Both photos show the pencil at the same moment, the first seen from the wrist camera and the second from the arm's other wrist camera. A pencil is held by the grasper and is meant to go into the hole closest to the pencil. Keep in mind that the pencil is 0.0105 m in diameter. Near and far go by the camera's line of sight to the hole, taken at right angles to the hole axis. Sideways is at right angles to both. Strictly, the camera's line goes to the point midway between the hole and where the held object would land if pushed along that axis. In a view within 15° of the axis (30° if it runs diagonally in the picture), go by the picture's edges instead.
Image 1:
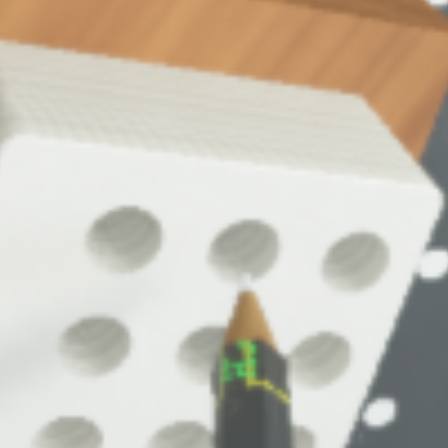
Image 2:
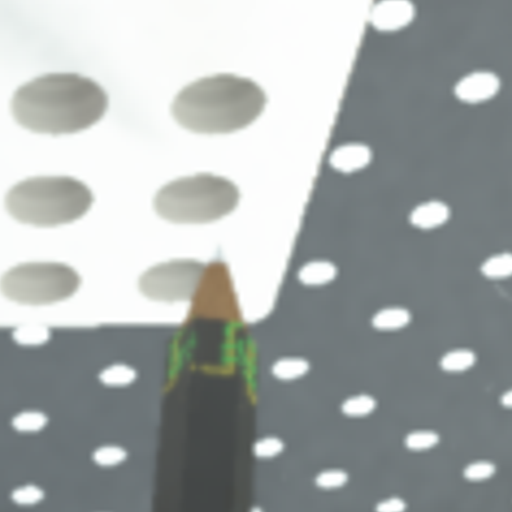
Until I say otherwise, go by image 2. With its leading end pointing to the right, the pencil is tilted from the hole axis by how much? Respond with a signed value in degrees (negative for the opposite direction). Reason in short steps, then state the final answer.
Leading end at (219, 246)
30 mm back along its center line: (207, 428)
If it were straight, that would be at (251, 464)
The difference has a component of 37.7 px to the left
At about 9.08 px/mm, that's 37.7 / 9.08 = 4.2 mm
Its tail end leans asin(4.2 / 30) = 8° that way, so its leading end points to the right
Final answer: 8
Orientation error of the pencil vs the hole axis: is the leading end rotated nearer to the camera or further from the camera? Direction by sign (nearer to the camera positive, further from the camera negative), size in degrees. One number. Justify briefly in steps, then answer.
If it were straight, the pencil would be seen about 56° from end-on
It's seen about 42° from end-on
Its tail end leans 56 - 42 = 14° nearer to the camera, so its leading end points further from the camera
Final answer: -14
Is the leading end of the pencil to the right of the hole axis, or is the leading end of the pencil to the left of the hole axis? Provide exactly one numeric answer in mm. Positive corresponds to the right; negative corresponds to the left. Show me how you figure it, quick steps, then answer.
Leading end at (219, 246), hole at (196, 200)
Gap along the axis ≈ 9.3 mm
Pushed straight in, it lands at (210, 186)
Its miss has a component of 15.6 px to the right
Scale that way ≈ 7.81 px/mm
Offset = 15.6 / 7.81 = 2.0 mm
Final answer: 2.0
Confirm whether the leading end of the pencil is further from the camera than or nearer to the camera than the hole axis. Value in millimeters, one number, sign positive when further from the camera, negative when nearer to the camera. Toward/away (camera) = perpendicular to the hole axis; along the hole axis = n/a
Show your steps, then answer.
Image 2: leading end at (219, 246), hole at (196, 200)
Image 1: leading end at (246, 277), hole at (244, 252)
Let g be the gap along the axis, d the offset away from image 2's camera, and s the offset to the right in image 2
s ≈ 2.0 mm
In image 2 it looks 6.0 mm out along the axis: 0.81 g + 0.58 d = 6.0
In image 1 it looks -1.4 mm across the axis (right is positive): 0.89 d + 0.46 s = -1.4
Solving: g = 9.3 mm, d = -2.6 mm
Final answer: -2.6
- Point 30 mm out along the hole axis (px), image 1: (309, 372)
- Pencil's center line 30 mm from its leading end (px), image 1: (252, 435)
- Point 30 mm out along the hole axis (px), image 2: (225, 405)
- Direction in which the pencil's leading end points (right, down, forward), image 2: [0.08, -0.62, 0.78]
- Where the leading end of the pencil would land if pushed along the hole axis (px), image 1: (228, 243)
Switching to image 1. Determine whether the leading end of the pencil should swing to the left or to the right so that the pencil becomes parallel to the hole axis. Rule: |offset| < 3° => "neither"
Left
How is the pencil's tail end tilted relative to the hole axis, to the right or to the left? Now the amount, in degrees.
Left, 17°
